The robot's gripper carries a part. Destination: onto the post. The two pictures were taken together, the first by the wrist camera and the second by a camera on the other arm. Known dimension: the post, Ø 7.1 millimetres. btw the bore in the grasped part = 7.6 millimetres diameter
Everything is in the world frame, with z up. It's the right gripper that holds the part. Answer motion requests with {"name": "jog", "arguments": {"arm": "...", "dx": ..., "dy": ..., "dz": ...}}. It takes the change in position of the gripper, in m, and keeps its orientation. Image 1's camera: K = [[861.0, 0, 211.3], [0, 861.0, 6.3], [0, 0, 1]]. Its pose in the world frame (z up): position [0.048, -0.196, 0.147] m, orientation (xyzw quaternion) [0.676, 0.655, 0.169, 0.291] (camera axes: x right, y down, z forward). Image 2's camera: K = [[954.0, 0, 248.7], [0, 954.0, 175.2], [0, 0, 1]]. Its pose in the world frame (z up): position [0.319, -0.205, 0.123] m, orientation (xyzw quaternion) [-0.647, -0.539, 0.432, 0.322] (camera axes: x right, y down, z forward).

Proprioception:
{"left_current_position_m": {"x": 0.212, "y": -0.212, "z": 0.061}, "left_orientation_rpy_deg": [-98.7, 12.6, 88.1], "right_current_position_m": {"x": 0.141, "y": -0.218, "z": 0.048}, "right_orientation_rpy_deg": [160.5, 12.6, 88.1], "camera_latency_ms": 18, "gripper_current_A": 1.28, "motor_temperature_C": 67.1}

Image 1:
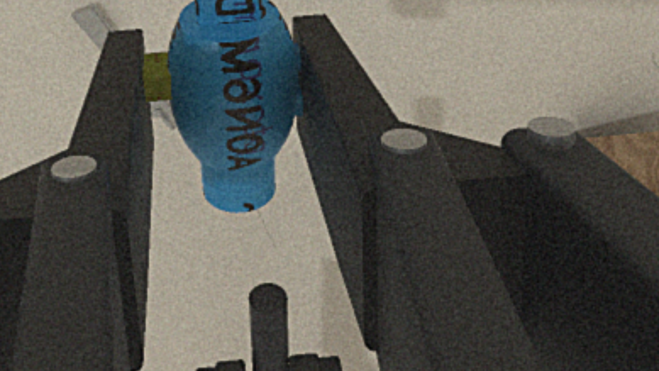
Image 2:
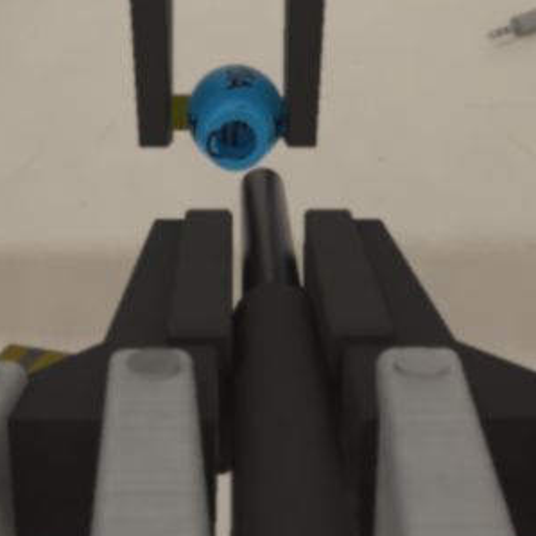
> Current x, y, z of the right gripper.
{"x": 0.141, "y": -0.218, "z": 0.048}
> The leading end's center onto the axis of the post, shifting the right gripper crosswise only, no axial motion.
{"name": "jog", "arguments": {"arm": "right", "dx": 0.000, "dy": 0.004, "dz": -0.002}}
